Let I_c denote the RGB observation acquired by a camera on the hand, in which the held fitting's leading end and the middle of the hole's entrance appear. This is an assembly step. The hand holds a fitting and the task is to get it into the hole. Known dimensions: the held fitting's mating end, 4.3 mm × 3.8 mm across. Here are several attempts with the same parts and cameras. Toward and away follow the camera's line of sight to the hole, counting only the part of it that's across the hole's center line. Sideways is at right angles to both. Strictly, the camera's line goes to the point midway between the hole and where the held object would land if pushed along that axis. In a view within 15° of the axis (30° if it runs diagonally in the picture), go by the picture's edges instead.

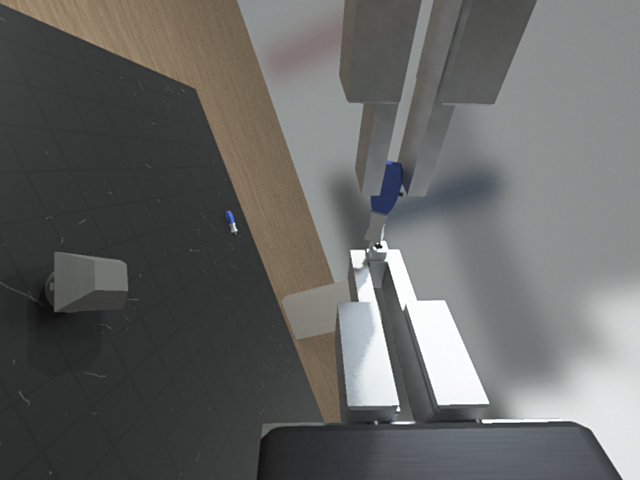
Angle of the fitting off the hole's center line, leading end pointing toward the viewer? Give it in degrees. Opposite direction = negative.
6.0
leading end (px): [371, 245]
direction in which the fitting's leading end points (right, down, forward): [-0.08, 0.80, 0.59]

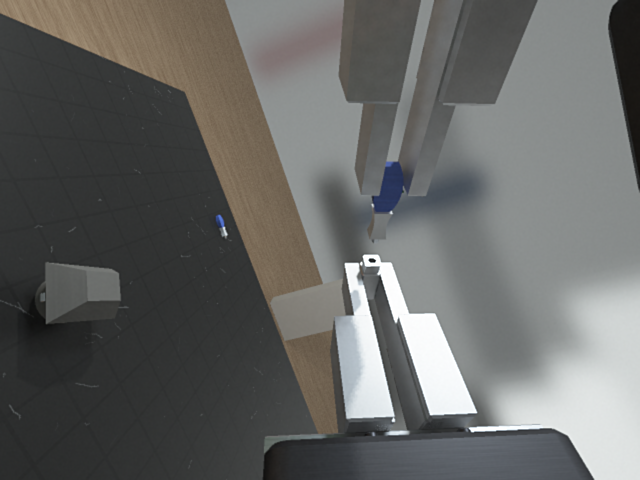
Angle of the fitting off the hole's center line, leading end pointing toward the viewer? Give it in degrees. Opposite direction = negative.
-0.1
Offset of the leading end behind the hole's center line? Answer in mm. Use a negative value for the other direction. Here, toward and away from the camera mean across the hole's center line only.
3
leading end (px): [374, 241]
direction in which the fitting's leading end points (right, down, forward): [-0.02, 0.75, 0.66]

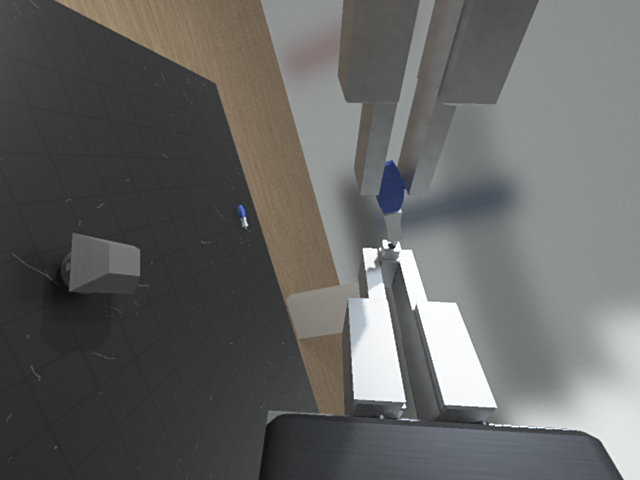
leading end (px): [395, 243]
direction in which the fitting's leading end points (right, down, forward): [0.25, 0.78, 0.57]

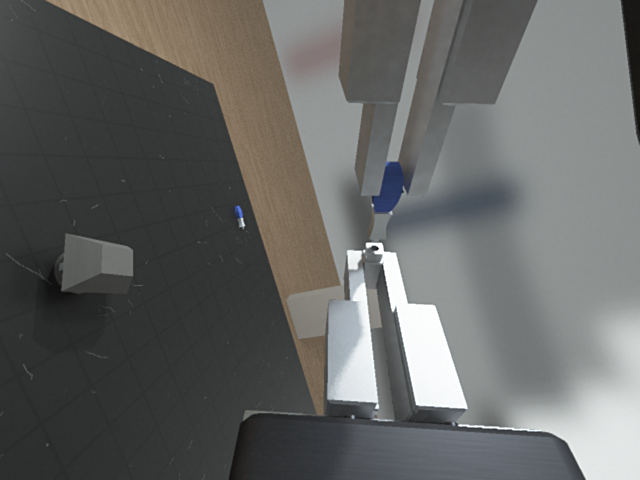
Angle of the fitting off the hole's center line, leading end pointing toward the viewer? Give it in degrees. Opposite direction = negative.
0.0
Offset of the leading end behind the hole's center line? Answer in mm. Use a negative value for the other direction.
2
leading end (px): [374, 241]
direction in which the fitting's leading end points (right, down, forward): [-0.03, 0.75, 0.66]

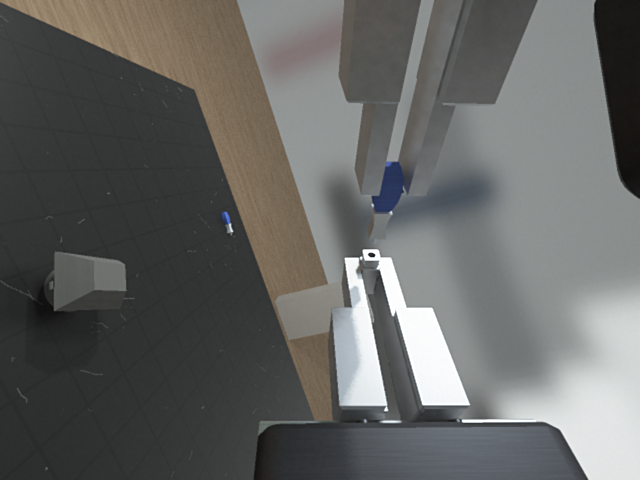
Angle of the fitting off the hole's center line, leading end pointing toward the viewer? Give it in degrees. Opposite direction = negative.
0.0
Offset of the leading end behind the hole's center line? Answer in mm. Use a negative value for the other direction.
0
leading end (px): [374, 241]
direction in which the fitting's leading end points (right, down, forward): [-0.03, 0.75, 0.66]

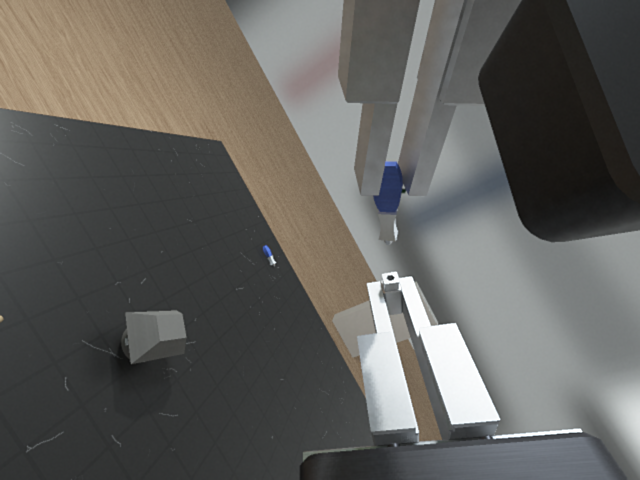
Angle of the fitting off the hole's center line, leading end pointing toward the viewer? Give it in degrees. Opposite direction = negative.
0.5
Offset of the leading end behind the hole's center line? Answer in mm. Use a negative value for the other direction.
0
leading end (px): [388, 243]
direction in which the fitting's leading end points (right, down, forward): [0.16, 0.77, 0.61]

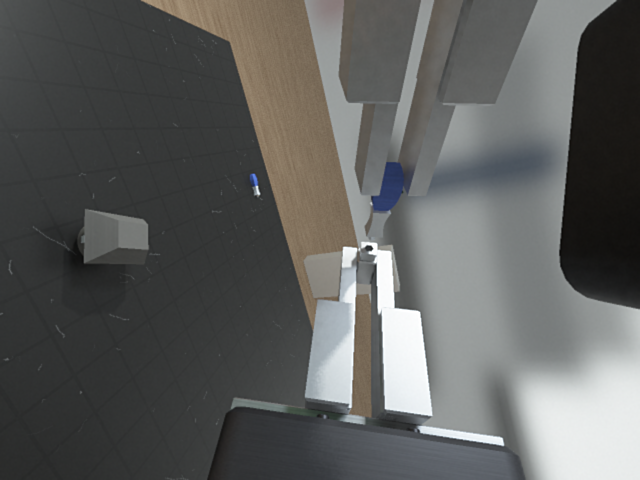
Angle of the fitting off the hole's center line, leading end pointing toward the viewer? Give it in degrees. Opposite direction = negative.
5.0
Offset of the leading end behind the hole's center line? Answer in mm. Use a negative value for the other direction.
3
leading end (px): [371, 238]
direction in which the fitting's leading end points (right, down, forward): [-0.06, 0.71, 0.70]

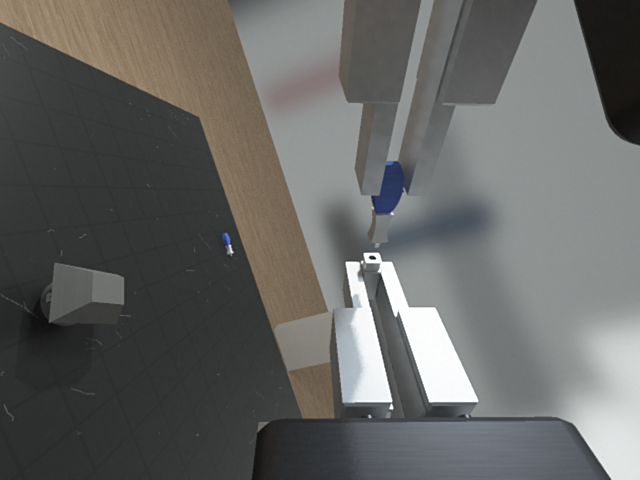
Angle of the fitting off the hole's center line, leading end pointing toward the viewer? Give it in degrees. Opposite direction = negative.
0.0
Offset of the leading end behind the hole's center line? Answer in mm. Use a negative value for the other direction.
-3
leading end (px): [375, 245]
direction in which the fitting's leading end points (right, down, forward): [-0.02, 0.81, 0.59]
